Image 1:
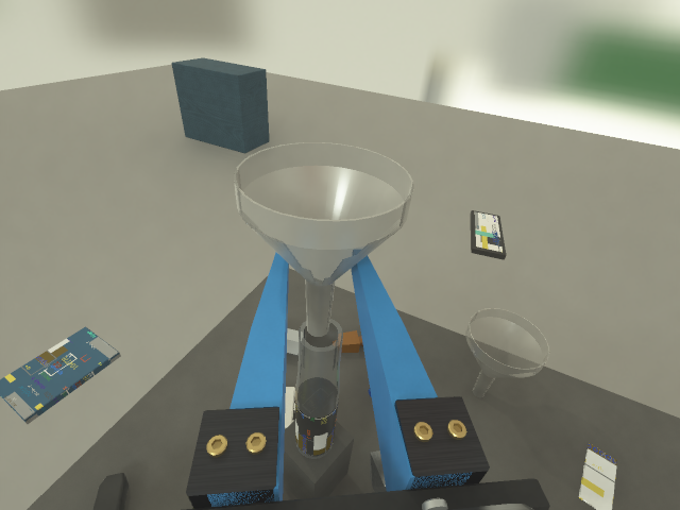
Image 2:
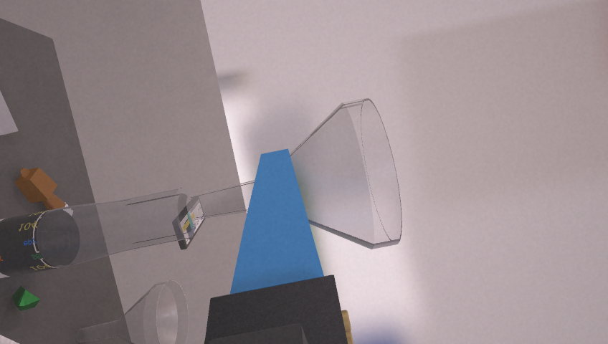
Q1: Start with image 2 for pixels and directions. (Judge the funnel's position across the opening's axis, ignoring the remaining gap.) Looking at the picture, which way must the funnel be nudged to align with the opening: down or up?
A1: Down
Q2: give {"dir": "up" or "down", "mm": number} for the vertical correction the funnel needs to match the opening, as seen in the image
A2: {"dir": "down", "mm": 1.6}
